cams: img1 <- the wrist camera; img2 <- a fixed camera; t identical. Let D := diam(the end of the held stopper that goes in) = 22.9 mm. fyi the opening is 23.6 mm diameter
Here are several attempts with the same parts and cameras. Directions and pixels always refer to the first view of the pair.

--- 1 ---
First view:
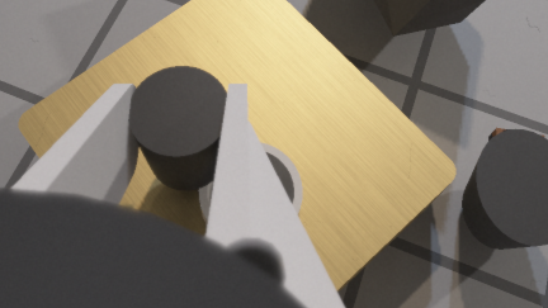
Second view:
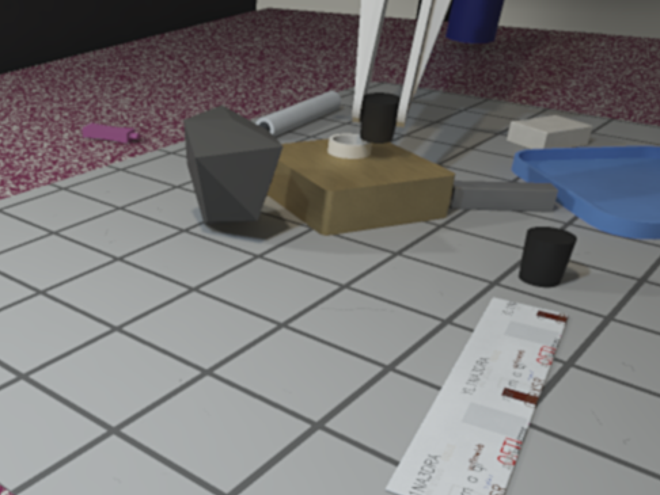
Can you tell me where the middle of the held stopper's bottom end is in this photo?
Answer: (187, 153)
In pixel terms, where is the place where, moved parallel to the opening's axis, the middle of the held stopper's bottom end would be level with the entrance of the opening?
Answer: (189, 160)

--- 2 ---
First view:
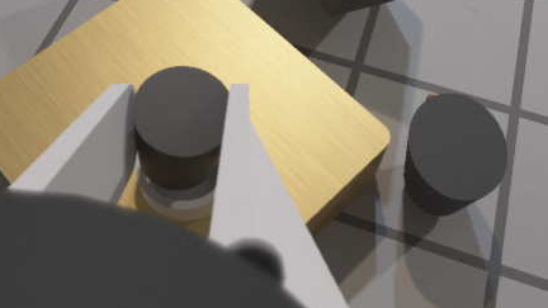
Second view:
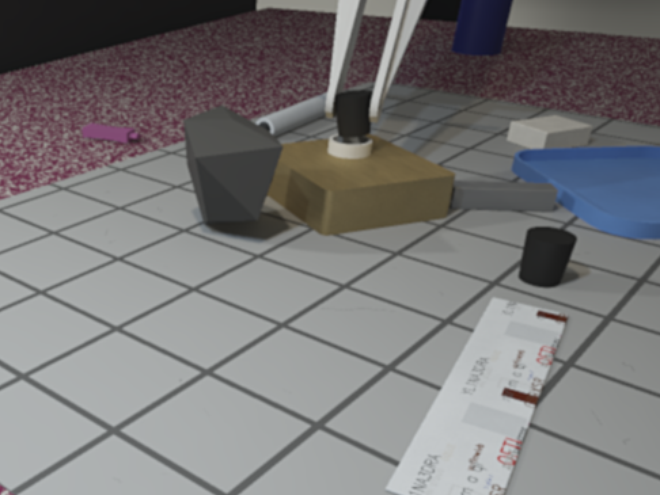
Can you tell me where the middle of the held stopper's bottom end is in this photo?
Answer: (177, 153)
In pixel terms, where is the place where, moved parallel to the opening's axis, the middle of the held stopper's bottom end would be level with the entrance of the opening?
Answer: (179, 159)

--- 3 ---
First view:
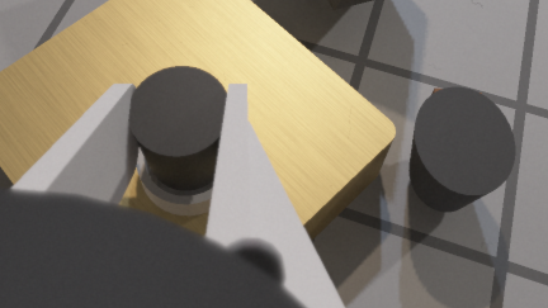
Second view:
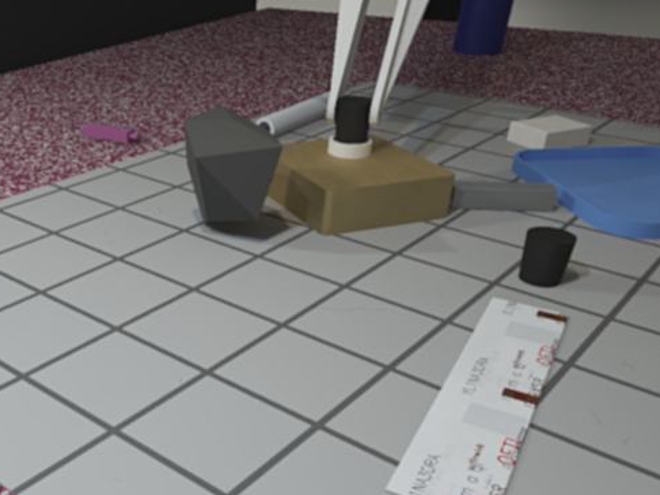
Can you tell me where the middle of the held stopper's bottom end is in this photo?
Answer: (187, 153)
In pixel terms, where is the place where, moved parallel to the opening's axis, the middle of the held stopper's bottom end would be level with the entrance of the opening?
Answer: (187, 154)
